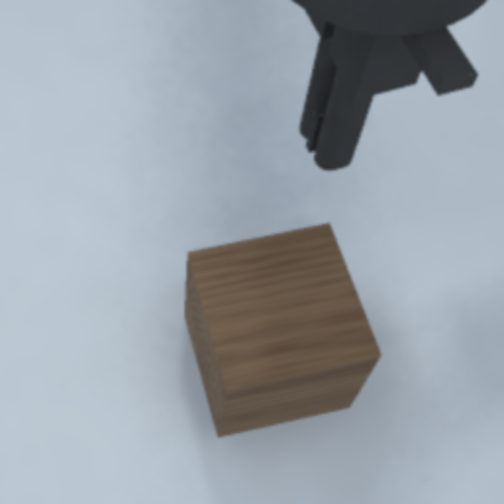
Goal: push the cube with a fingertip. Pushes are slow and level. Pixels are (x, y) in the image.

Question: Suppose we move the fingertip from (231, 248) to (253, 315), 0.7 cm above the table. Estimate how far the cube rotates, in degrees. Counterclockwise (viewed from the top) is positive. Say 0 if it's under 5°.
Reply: 0
